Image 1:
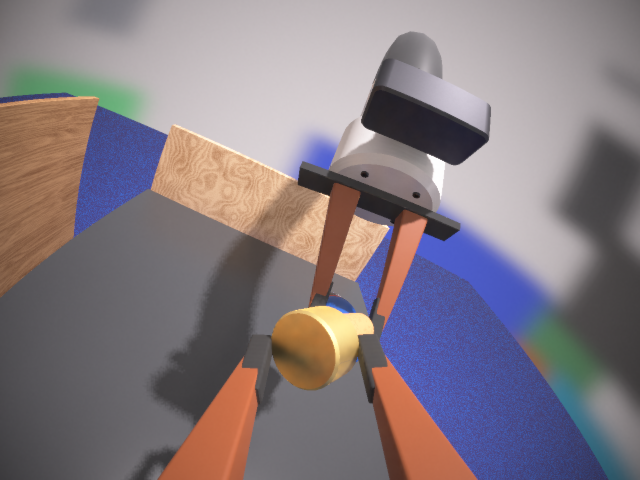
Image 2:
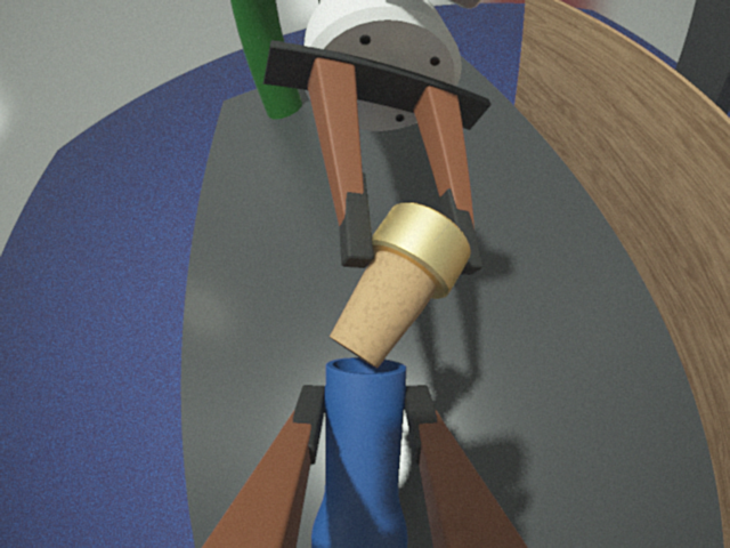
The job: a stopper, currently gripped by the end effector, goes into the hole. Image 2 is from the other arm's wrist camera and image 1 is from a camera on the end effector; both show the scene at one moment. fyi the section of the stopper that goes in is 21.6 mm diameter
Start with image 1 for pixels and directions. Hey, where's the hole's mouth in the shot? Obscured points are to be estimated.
(341, 342)
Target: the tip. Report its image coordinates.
(357, 329)
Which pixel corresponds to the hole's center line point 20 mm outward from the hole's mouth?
(346, 352)
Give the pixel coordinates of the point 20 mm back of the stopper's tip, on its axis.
(337, 338)
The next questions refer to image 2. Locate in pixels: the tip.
(353, 352)
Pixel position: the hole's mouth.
(366, 365)
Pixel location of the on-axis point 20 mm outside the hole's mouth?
(368, 304)
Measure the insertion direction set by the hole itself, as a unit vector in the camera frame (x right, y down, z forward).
[-0.03, 1.00, -0.05]
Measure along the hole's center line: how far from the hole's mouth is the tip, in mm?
5.8 mm
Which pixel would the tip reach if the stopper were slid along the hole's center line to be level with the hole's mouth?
(352, 371)
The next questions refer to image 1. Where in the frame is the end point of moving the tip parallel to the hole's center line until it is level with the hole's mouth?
(356, 327)
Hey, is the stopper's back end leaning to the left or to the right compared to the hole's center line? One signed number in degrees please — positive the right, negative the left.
-34
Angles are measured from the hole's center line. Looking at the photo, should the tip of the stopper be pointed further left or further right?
It should be pointed further left.
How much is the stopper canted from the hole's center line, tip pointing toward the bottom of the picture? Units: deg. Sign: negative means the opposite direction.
-1
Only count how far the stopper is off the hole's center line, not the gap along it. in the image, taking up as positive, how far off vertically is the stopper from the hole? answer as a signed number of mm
+7.6 mm
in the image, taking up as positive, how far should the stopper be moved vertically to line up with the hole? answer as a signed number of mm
-7.6 mm
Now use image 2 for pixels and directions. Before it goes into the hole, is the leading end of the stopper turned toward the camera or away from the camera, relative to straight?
toward
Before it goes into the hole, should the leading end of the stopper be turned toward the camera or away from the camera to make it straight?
away
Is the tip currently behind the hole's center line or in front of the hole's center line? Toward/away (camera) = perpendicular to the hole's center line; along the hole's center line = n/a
In front
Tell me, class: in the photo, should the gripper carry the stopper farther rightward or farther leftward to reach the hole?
It should carry it farther rightward.
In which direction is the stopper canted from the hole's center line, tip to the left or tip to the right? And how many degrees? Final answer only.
31° left
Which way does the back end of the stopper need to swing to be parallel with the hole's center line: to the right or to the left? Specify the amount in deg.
31° left
